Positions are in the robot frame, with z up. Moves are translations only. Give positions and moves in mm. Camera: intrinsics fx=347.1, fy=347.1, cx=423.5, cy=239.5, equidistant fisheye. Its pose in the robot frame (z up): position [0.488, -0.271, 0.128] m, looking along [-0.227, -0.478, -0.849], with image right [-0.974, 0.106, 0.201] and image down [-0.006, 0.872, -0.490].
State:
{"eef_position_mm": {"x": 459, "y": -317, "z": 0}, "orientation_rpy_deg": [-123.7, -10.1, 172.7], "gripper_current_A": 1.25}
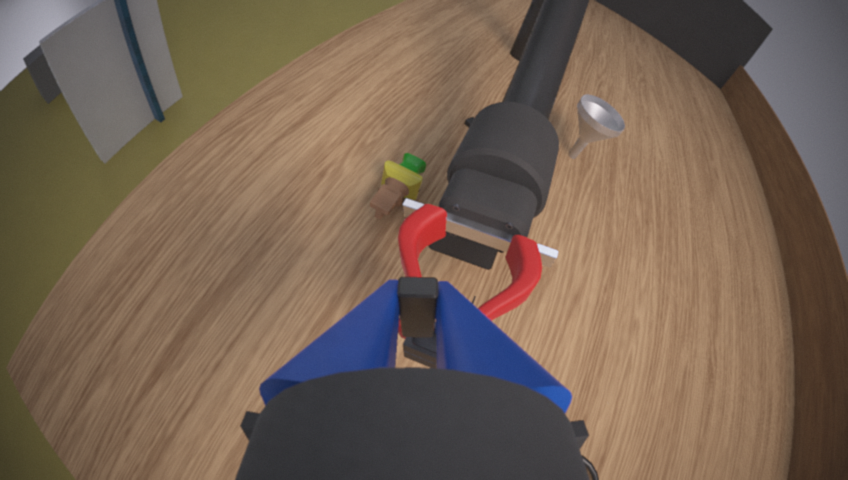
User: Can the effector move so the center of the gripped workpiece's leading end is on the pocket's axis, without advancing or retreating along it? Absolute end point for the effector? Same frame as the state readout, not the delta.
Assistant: {"x": 452, "y": -317, "z": 1}
